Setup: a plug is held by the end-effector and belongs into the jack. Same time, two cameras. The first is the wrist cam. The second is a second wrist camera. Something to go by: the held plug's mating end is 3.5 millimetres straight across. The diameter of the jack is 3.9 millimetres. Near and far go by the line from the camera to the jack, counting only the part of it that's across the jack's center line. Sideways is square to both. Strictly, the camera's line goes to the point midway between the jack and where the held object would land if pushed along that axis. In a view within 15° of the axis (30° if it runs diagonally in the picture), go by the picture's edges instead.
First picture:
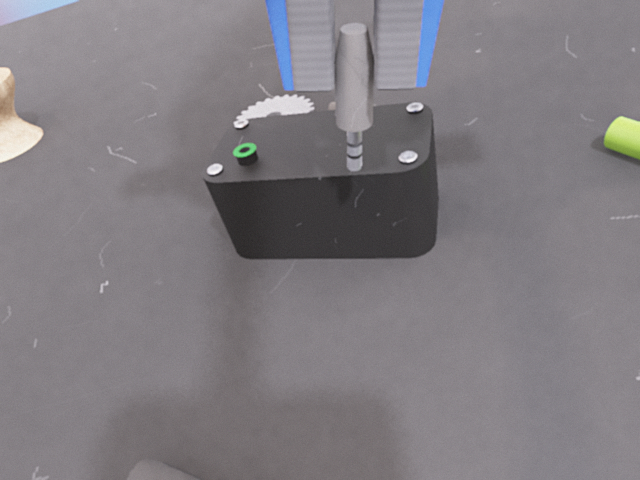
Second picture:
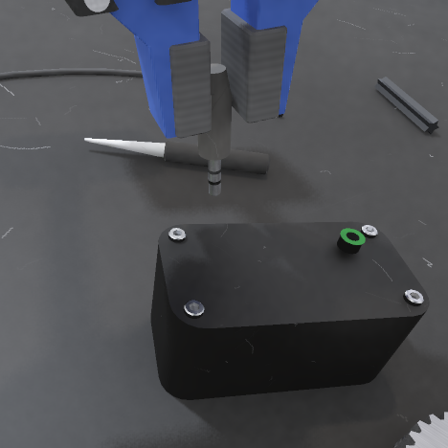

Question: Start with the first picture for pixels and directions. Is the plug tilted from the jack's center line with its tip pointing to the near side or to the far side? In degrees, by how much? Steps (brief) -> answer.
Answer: Tip at (354,168)
30 mm back along its center line: (354,57)
If it were straight, that would be at (331,57)
The difference has a component of 4.6 px to the near side
At about 1.92 px/mm, that's 4.6 / 1.92 = 2.4 mm
Its rear end leans asin(2.4 / 30) = 5° that way, so its tip points to the far side
Answer: 5° to the far side

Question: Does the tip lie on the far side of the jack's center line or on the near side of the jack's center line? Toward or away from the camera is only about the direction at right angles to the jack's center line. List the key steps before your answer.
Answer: The first picture: tip at (354,168), jack at (244,150)
The second picture: tip at (214,193), jack at (352,236)
Let g be the gap along the axis, d the offset away from the first picture's camera, and s the offset to the right in the first picture
s ≈ 28.2 mm
In the first picture it looks -13.7 mm out along the axis: 0.88 g + 0.48 d - 0.05 s = -13.7
In the second picture it looks -40.0 mm across the axis (right is positive): 0.89 d - 0.46 s = -40.0
Solving: g = 2.6 mm, d = -30.4 mm
Answer: Near side

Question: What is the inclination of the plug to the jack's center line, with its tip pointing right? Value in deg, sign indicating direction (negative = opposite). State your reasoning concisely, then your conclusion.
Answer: Tip at (354,168)
30 mm back along its center line: (354,57)
If it were straight, that would be at (331,57)
The difference has a component of 20.5 px right
At about 4.57 px/mm, that's 20.5 / 4.57 = 4.5 mm
Its rear end leans asin(4.5 / 30) = 9° that way, so its tip points left
Answer: -9
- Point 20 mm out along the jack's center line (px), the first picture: (222,90)
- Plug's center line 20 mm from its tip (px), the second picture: (214,131)
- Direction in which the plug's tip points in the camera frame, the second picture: [0.05, 0.70, 0.71]
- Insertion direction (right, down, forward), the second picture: [-0.12, 0.70, 0.70]
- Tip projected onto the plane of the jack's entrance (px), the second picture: (213,200)
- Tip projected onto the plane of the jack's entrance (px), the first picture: (356,176)

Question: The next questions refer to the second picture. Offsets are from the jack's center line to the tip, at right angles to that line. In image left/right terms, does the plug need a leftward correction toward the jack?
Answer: No

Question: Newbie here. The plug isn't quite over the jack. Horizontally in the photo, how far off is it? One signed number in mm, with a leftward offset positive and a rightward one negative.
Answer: +41.4 mm

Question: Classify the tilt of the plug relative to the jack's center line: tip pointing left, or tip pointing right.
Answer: Right

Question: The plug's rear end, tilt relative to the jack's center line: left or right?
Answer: Left
